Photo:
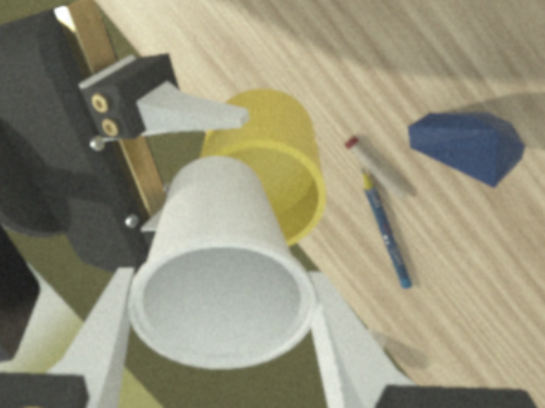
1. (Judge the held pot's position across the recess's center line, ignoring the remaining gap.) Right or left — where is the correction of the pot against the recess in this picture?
Right

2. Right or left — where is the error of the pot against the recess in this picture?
Left

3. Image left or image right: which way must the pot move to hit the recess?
Image right

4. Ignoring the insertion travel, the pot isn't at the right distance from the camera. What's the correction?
Move it farther from the camera.

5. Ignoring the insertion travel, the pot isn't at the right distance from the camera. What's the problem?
It's too close to the camera.

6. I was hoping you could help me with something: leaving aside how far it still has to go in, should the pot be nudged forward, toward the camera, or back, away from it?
back

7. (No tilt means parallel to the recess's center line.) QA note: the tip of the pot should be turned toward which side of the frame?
Right

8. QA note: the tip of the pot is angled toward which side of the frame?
Left
